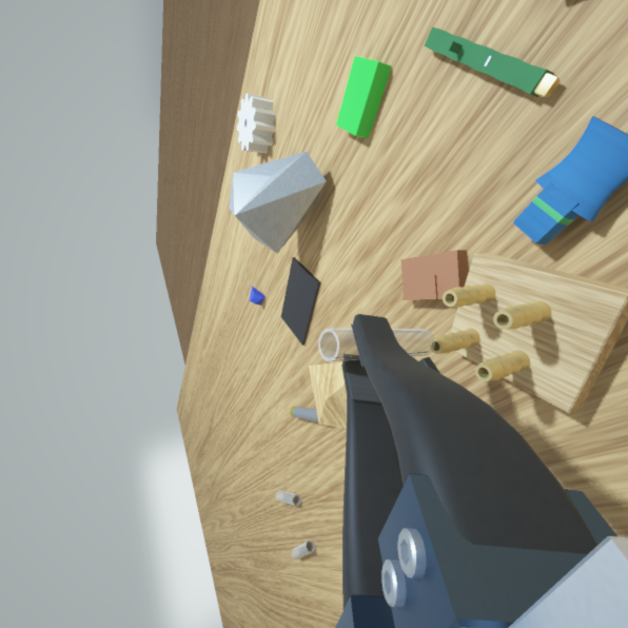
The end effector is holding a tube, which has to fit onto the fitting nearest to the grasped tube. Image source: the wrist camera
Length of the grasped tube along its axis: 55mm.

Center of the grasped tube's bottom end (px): [423, 342]
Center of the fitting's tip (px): [435, 346]
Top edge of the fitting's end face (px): [433, 338]
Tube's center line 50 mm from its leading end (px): [338, 344]
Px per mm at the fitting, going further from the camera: 1.7
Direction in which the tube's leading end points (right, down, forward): [0.83, 0.03, 0.55]
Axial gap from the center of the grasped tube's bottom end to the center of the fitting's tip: 0.97 cm
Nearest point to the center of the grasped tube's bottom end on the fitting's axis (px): [421, 349]
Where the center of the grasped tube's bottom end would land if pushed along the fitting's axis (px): [437, 338]
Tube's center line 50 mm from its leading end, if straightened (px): [333, 363]

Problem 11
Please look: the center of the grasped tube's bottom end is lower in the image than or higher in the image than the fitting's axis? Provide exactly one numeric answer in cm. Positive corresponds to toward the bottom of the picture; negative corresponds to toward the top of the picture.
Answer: -0.31

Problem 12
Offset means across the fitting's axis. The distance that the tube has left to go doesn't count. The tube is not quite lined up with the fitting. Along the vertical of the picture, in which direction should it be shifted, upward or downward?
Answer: Downward

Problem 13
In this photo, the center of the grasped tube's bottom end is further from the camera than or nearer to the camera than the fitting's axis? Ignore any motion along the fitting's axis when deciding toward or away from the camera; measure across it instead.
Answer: Nearer

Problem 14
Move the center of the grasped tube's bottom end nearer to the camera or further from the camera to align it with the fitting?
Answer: Further

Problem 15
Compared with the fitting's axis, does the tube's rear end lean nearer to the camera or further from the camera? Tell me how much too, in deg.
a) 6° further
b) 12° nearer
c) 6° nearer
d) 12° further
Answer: c

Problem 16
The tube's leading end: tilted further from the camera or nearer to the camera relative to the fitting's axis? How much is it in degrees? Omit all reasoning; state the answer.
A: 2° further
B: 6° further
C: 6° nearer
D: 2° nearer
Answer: B

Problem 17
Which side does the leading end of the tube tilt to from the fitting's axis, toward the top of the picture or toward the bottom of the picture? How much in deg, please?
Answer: Down, 7°

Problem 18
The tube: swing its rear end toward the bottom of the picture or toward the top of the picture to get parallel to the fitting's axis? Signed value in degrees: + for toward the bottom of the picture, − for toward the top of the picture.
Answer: 7
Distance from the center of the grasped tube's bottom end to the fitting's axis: 0.39 cm
